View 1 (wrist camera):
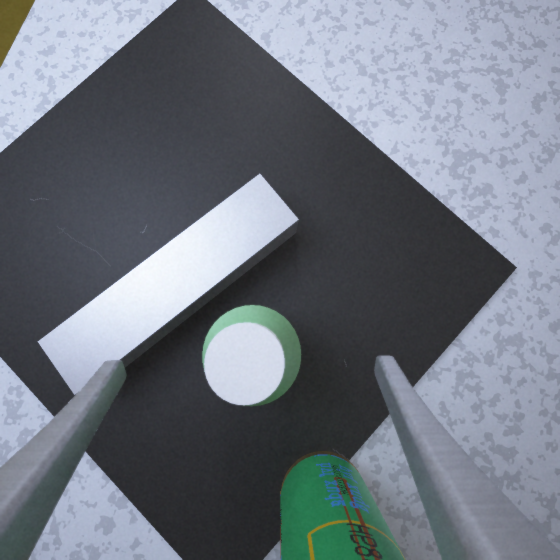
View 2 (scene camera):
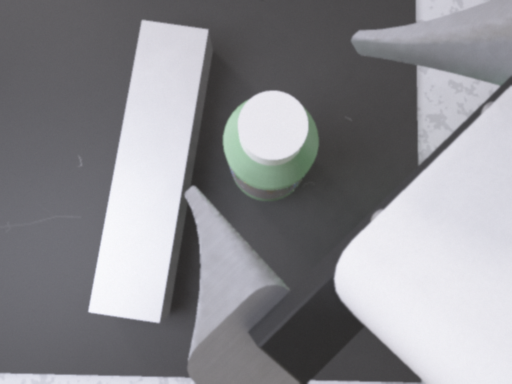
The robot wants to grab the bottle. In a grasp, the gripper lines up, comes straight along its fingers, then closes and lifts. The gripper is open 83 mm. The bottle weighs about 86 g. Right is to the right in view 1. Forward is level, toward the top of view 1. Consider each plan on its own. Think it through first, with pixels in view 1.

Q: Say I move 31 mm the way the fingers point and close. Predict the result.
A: Open fingertips: (156, 315) and (354, 312)
Their height above the table: 76 mm
Way in: clear.
The fingers overlap it by 28 mm from their tips.
Width at the pads: 27 mm
Once gripped, the pads press on it head-on.
Weight: about 86 g
Center of mass: (256, 349)
The pads can hold that.
Answer: It's held firmly, and lifts cleanly.

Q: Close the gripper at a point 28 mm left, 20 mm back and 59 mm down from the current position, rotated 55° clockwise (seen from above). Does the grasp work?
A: Open fingertips: (161, 323) and (252, 459)
Their height above the table: 42 mm
Way in: clear.
Between the pads: nothing. They close 8 mm to the side of it.
Answer: No.
